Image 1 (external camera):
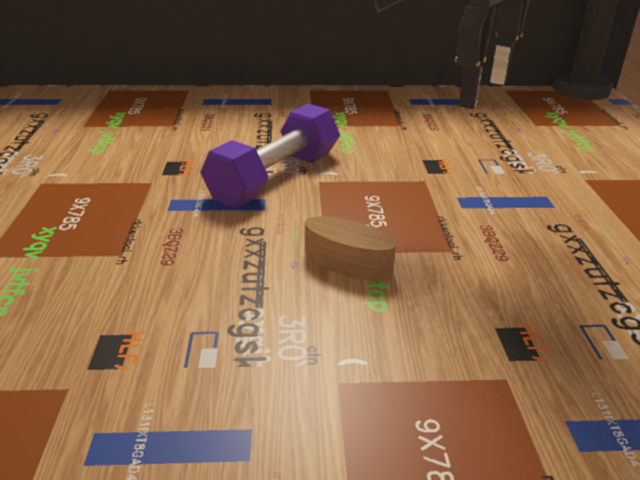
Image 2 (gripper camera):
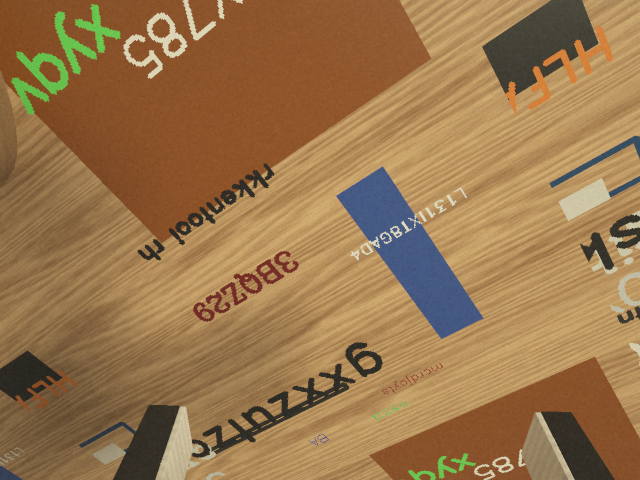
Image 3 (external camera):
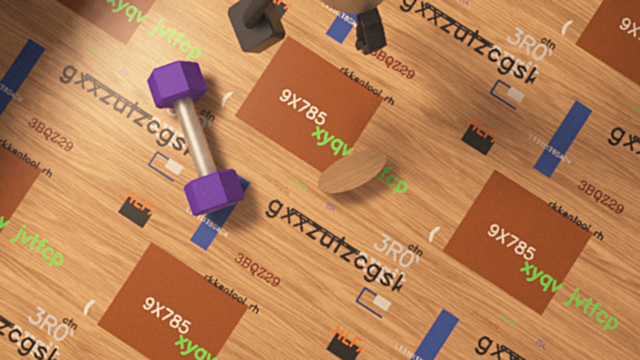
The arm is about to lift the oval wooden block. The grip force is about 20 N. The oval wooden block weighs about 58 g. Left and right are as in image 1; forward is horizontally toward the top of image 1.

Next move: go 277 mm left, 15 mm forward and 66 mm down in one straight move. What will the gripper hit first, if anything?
Nothing
